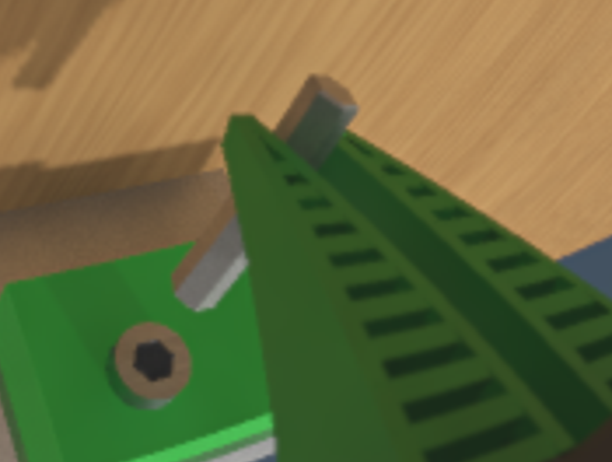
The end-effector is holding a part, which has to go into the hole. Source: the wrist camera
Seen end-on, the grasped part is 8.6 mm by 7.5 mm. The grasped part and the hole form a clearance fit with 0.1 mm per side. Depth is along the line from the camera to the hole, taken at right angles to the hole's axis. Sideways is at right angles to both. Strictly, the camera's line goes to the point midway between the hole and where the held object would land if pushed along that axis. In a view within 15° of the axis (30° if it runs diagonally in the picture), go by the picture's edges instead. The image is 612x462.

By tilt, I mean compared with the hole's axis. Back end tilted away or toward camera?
away
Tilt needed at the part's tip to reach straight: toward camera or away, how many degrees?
Away, 19°
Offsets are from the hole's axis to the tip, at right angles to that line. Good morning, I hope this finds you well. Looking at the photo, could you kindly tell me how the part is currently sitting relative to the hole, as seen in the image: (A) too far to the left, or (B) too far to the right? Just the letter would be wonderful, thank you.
A
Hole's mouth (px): (154, 360)
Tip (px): (190, 293)
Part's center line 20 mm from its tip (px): (260, 201)
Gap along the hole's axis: 24 mm
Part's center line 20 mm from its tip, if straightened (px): (245, 224)
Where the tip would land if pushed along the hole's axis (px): (136, 355)
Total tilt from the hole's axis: 19°
